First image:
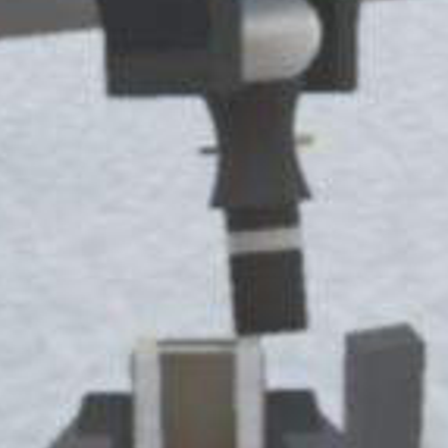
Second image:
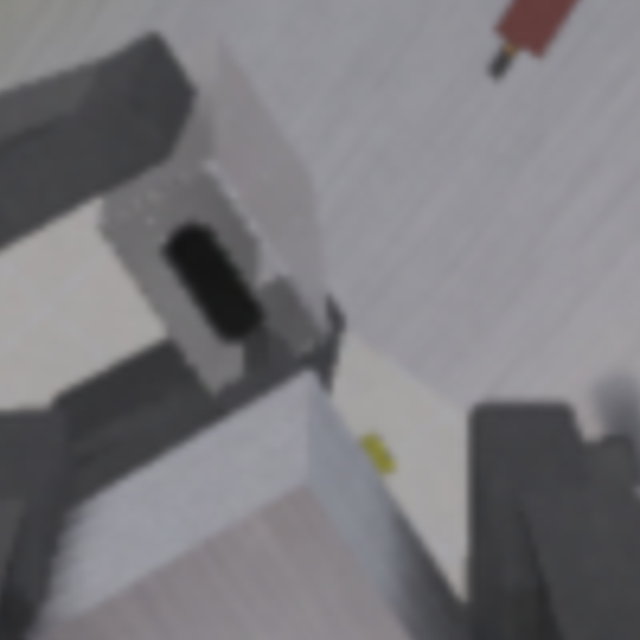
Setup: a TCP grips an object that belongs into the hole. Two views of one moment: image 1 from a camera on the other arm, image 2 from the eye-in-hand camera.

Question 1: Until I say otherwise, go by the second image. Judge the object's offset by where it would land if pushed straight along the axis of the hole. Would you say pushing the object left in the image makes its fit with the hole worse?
No
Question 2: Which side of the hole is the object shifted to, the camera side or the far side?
The far side, 8.3 mm.
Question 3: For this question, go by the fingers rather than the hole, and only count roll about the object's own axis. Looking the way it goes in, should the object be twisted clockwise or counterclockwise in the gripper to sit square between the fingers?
It should be twisted clockwise in the gripper.
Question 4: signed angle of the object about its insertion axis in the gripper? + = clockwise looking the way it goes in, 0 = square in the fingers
-32°
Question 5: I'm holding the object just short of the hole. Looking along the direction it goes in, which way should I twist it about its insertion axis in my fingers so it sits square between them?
Clockwise
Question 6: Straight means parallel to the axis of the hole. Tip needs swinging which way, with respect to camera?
Toward the camera.
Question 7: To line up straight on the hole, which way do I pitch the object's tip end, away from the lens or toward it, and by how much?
Toward the lens, 4°
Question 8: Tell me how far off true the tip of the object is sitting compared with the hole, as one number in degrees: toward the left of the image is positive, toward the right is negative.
-2°
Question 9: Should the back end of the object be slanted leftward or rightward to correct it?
It should be slanted rightward.
